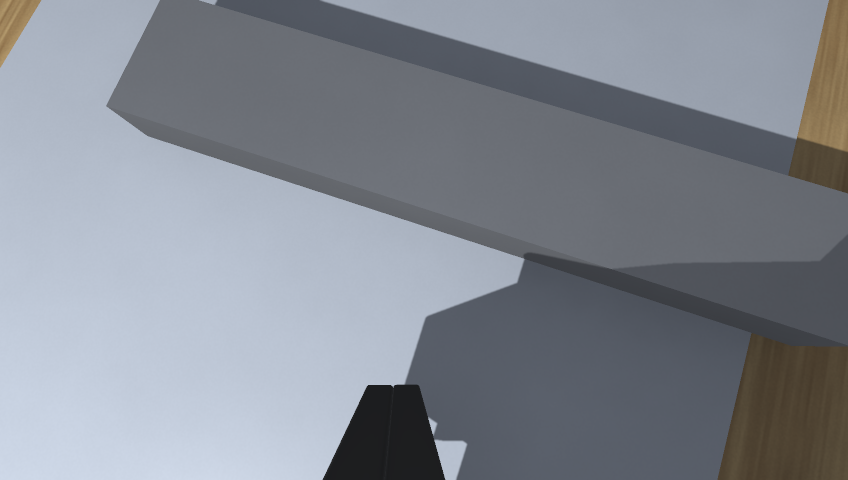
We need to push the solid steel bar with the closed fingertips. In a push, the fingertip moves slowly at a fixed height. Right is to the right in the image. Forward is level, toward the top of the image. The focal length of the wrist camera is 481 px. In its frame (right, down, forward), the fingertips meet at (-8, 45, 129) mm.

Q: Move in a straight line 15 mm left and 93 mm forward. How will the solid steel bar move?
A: It slides, and turns clockwise by about 20° (seen from above).
